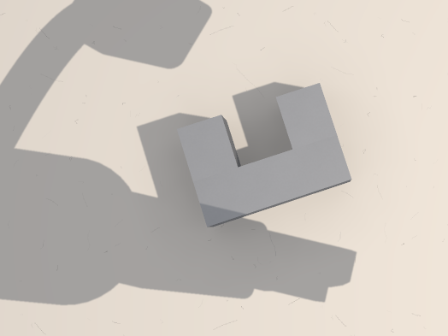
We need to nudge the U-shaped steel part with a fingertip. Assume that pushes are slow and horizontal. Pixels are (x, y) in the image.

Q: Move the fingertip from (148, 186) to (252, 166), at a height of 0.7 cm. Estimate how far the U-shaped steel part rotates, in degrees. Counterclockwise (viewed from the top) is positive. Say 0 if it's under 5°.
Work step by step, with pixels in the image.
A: In the image, it goes mostly right.
The center of mass is at (267, 161).
The push's line passes through the center of mass.
Pushing right, through the center of mass, slides it with almost no turn.
Answer: 0
